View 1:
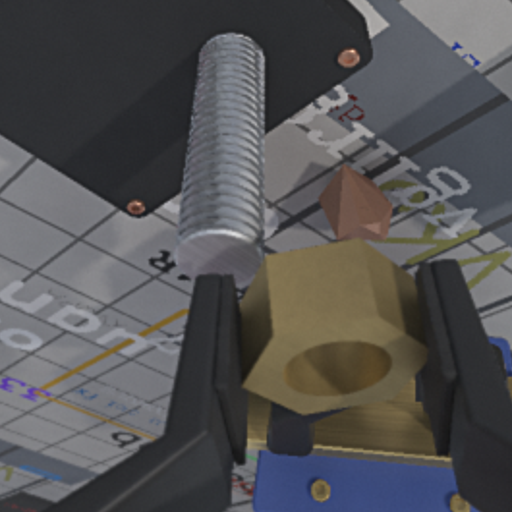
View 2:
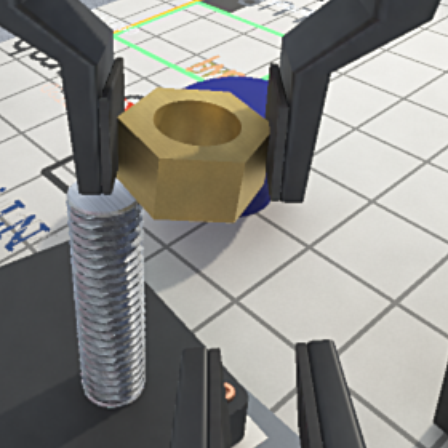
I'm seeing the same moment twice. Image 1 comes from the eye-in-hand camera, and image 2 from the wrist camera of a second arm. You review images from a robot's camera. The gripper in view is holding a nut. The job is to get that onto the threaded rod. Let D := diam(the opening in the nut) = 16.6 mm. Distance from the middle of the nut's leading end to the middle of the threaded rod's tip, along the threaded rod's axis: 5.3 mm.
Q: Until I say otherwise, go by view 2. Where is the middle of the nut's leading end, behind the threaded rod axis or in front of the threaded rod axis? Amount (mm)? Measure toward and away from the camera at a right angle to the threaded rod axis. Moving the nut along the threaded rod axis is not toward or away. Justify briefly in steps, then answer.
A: View 2: leading end at (190, 181), threaded rod at (104, 191)
View 1: leading end at (324, 290), threaded rod at (218, 260)
Let g be the gap along the axis, d the offset away from view 2's camera, and s the offset to the right in view 2
s ≈ 17.2 mm
In view 2 it looks 1.1 mm out along the axis: 0.83 g + 0.56 d - 0.04 s = 1.1
In view 1 it looks 3.9 mm out along the axis: 0.8 g - 0.57 d - 0.17 s = 3.9
Solving: g = 5.3 mm, d = -4.6 mm
So: in front, 4.6 mm
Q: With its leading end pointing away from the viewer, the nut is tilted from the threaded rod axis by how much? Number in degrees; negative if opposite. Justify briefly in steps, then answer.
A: Leading end at (190, 181)
10 mm back along its center line: (195, 138)
If it were straight, that would be at (191, 137)
The difference has a component of 1.0 px toward the viewer
At about 2.65 px/mm, that's 1.0 / 2.65 = 0.4 mm
Its rear end leans asin(0.4 / 10) = 2° that way, so its leading end points away from the viewer
So: 2
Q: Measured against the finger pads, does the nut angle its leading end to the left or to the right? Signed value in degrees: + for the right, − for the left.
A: -5
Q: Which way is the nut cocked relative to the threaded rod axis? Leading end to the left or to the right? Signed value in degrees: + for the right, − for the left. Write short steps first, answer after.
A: Leading end at (190, 181)
10 mm back along its center line: (195, 138)
If it were straight, that would be at (191, 137)
The difference has a component of 3.9 px to the right
At about 5.27 px/mm, that's 3.9 / 5.27 = 0.7 mm
Its rear end leans asin(0.7 / 10) = 4° that way, so its leading end points to the left
So: -4
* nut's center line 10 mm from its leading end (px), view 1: (333, 347)
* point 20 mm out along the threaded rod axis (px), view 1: (211, 372)
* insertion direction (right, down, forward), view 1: [0.00, -0.62, 0.79]
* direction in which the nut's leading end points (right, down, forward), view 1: [-0.08, -0.63, 0.77]
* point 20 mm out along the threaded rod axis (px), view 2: (100, 104)
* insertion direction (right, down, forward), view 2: [-0.03, 0.85, 0.52]
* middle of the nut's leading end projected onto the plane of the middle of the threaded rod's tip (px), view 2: (189, 202)
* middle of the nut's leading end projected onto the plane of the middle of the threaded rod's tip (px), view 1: (321, 264)
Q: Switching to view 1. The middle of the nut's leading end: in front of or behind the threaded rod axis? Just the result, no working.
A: behind
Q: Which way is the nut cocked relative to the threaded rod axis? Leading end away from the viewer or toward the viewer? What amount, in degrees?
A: toward, 1 degree
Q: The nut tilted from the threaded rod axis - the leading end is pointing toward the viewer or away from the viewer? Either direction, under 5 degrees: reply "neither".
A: neither
